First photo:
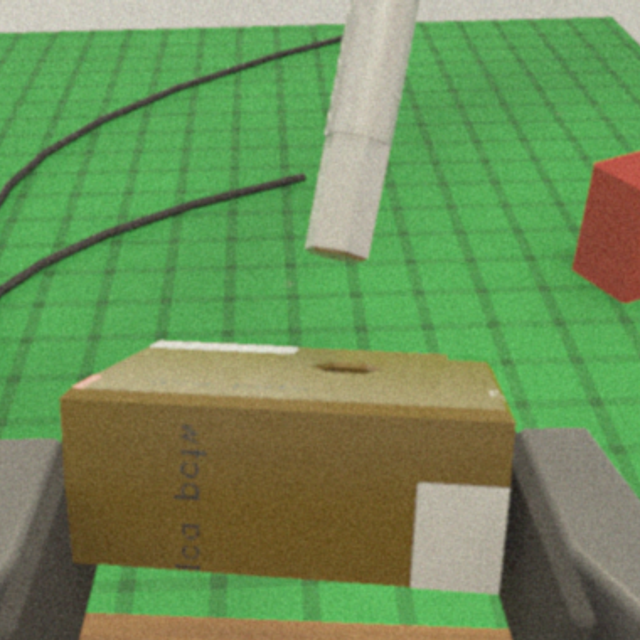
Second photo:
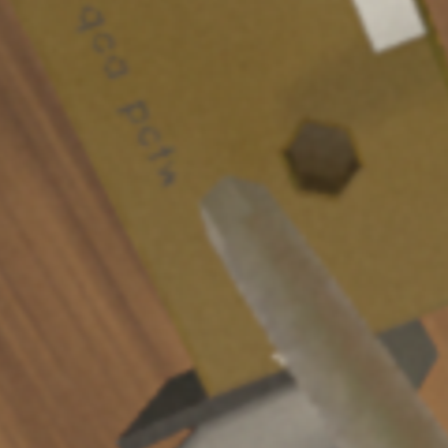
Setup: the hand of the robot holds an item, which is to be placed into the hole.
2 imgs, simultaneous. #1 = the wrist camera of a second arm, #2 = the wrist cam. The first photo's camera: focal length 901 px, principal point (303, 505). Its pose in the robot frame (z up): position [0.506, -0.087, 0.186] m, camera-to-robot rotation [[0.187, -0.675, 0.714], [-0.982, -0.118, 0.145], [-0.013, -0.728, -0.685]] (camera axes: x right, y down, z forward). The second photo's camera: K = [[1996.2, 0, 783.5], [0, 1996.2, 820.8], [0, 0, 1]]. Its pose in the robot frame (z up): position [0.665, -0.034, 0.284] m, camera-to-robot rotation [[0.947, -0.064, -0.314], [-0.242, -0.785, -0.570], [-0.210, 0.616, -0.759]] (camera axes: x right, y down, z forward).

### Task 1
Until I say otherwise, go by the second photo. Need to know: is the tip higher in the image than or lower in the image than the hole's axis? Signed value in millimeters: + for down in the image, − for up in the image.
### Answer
1.1

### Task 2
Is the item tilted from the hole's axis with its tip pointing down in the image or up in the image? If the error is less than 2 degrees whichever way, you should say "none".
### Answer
up

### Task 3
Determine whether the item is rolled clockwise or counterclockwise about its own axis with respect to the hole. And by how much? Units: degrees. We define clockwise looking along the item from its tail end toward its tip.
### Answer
clockwise, 11 degrees
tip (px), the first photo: (335, 257)
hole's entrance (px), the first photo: (347, 367)
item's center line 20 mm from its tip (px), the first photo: (380, 23)
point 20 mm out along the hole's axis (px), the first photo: (356, 155)
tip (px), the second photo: (236, 210)
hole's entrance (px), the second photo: (322, 161)
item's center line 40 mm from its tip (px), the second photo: (367, 404)
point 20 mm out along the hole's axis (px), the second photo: (323, 221)
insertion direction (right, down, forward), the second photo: [-0.20, -0.50, 0.84]
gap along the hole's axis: 11.1 mm
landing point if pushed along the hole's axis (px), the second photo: (240, 177)
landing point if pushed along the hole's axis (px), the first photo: (330, 379)

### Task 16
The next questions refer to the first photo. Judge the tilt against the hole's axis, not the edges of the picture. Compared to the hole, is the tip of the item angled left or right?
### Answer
Left.

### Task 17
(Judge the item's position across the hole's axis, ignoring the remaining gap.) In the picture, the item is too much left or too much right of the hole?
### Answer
Too much left

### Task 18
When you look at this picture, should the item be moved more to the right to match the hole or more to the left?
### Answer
right
